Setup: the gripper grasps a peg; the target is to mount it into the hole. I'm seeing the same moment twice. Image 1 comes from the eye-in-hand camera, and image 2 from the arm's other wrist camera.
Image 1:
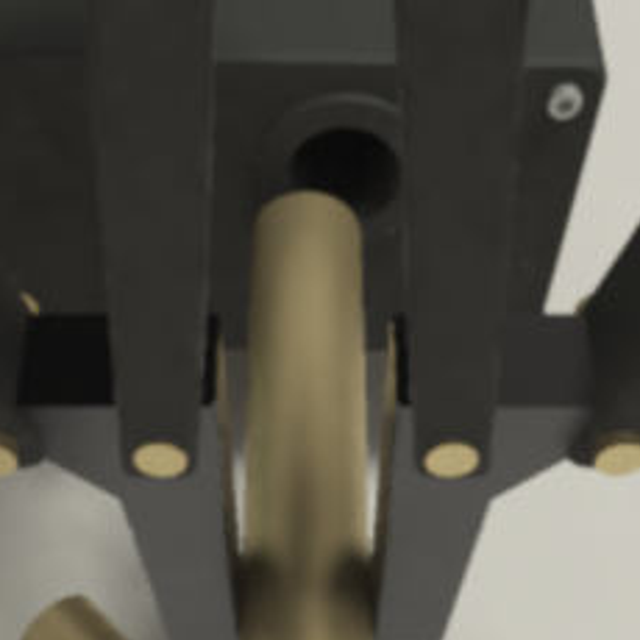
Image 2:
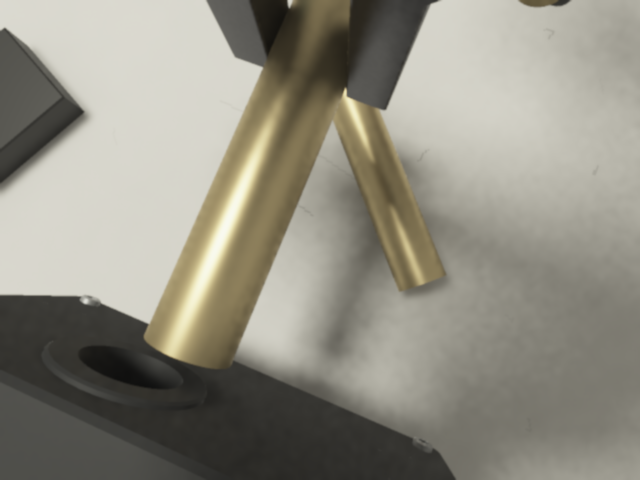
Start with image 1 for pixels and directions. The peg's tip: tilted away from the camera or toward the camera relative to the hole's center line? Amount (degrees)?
0 deg

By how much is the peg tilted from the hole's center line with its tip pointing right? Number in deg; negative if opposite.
0

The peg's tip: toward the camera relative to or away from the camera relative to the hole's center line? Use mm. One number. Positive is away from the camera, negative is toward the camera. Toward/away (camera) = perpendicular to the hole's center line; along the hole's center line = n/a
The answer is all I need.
7

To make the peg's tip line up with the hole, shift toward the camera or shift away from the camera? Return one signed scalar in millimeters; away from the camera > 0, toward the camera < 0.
-7

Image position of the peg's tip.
(306, 237)

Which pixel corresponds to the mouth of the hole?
(343, 177)

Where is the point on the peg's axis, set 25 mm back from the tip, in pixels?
(306, 368)

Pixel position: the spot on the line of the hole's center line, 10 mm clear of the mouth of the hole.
(344, 227)

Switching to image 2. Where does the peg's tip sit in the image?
(188, 350)

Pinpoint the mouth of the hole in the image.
(132, 366)

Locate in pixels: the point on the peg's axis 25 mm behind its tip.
(244, 220)

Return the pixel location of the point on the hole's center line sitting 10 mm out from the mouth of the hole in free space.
(159, 307)

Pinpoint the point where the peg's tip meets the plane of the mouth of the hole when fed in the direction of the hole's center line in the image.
(179, 371)

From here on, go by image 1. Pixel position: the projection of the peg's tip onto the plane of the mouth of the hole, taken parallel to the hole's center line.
(306, 218)
